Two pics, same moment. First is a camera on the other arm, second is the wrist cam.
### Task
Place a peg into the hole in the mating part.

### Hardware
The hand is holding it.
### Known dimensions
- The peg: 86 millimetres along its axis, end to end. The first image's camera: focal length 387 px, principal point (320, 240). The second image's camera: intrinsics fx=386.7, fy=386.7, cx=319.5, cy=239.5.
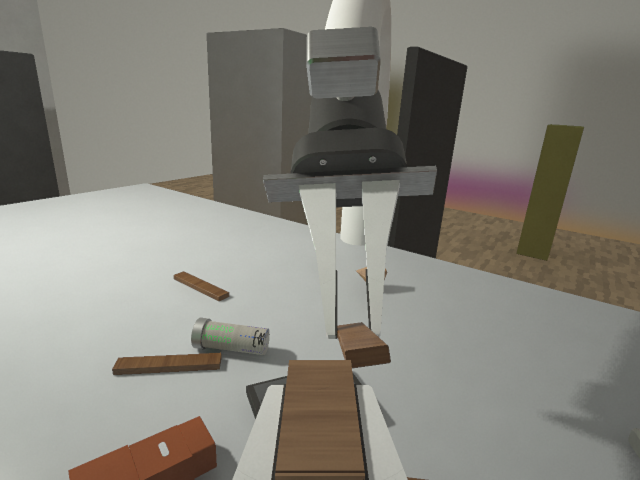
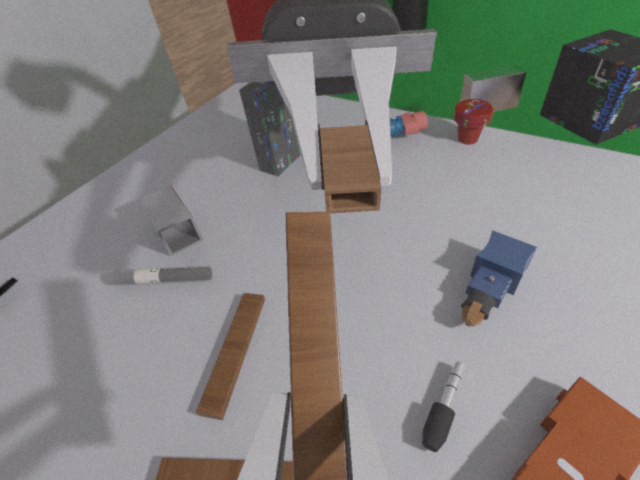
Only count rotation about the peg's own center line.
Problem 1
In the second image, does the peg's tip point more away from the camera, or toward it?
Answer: Away
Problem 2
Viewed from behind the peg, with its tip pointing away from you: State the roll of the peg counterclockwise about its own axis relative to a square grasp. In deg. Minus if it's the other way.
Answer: -6.1
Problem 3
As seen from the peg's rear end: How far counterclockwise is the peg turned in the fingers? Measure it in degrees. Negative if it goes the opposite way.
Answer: -6.1
